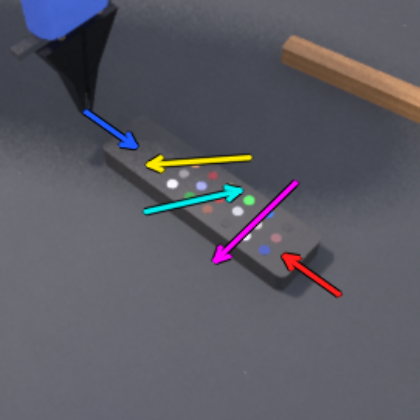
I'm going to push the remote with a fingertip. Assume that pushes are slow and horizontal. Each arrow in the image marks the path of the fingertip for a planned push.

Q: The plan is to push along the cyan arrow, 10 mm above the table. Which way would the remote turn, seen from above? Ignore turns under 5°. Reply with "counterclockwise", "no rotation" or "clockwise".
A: no rotation
